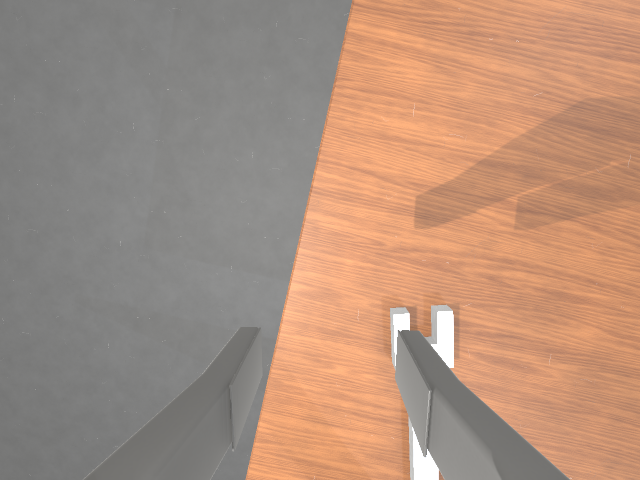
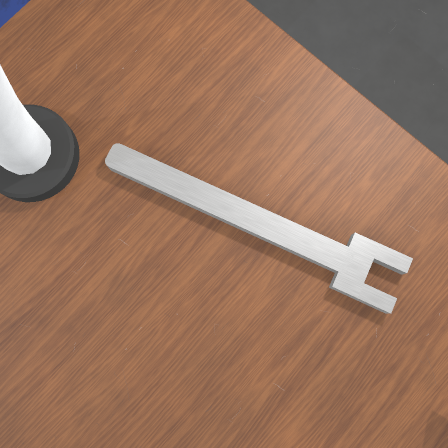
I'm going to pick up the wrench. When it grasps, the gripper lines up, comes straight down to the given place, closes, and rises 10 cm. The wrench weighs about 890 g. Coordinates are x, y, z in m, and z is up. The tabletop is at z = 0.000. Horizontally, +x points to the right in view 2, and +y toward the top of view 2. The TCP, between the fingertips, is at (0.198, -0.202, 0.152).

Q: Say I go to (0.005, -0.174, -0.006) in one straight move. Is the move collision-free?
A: No
